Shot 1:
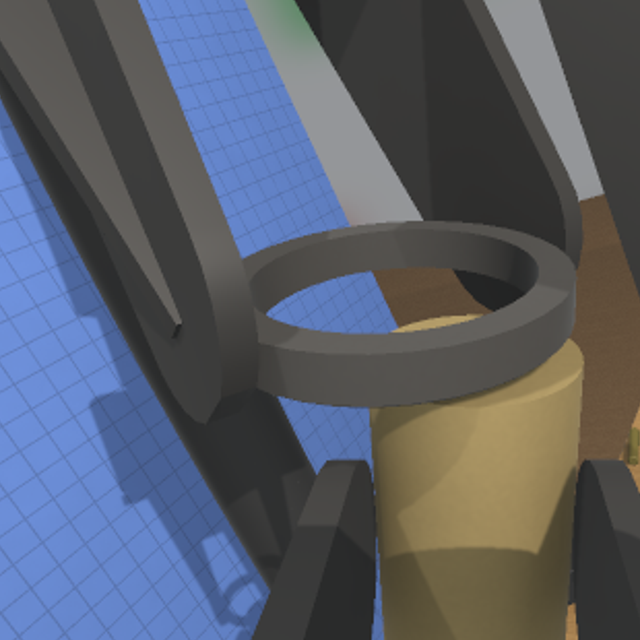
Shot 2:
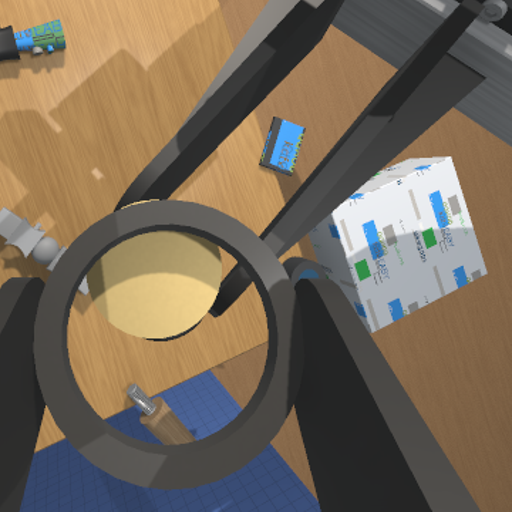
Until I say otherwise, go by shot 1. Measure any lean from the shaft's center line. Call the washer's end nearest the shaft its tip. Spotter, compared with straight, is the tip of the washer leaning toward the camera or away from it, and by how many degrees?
Away from the camera, 3°
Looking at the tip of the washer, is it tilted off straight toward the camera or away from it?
Away
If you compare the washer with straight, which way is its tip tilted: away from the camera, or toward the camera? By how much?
Away from the camera, 3 degrees
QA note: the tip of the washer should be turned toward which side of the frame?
Left
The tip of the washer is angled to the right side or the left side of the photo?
It is angled to the right side.
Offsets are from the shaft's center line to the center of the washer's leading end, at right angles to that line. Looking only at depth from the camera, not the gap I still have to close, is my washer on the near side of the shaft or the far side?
It's on the far side.
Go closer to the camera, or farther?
Closer.
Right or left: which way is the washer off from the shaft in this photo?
It's off to the left.
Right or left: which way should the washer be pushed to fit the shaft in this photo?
It should be pushed to the right.
